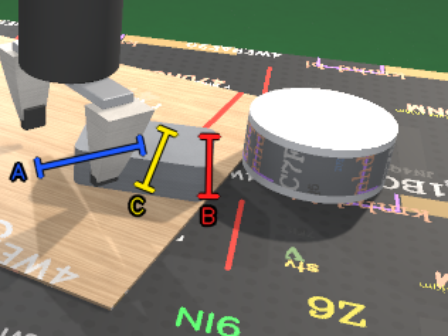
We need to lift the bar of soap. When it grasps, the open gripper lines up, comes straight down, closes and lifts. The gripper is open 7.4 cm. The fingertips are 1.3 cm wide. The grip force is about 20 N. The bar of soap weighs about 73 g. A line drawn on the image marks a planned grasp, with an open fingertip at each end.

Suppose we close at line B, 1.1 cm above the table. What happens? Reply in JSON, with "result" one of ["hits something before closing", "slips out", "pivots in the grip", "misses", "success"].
{"result": "success"}
